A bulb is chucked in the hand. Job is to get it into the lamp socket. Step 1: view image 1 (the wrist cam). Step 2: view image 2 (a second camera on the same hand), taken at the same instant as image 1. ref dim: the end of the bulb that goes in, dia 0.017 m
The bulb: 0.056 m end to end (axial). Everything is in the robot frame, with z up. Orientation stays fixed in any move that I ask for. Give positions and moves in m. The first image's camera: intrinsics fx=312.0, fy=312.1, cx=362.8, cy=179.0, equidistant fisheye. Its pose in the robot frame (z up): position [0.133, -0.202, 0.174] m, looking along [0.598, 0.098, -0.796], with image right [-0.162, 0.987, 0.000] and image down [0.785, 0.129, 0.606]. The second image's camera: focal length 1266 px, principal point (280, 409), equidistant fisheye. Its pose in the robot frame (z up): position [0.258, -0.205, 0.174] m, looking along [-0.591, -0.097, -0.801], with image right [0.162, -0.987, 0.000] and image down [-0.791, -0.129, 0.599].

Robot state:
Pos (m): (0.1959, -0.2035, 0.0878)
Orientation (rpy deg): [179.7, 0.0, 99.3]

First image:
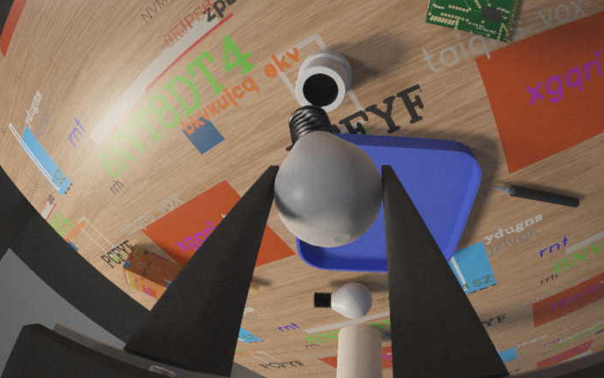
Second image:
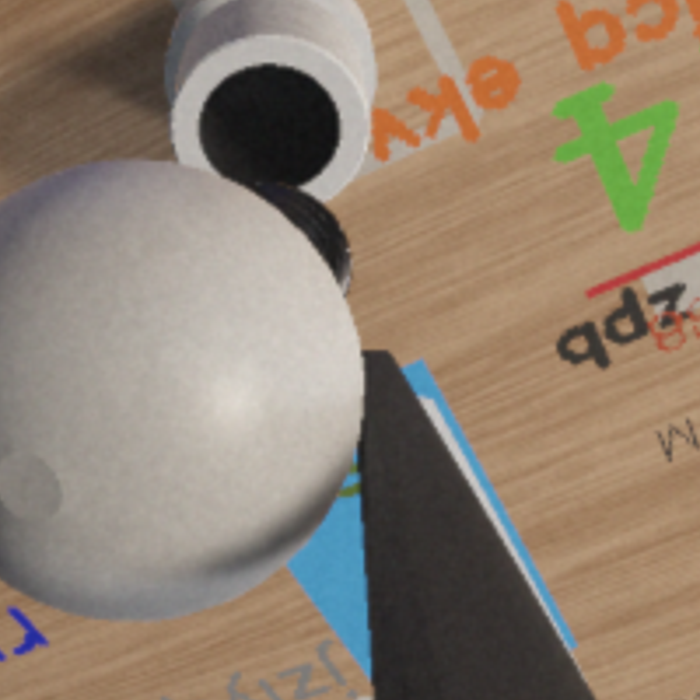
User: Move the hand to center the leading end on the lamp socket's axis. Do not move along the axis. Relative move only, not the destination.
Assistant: (-0.0005, 0.0010, 0.0000)
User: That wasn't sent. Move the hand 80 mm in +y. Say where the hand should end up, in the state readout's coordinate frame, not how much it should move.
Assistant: (0.1959, -0.1235, 0.0878)
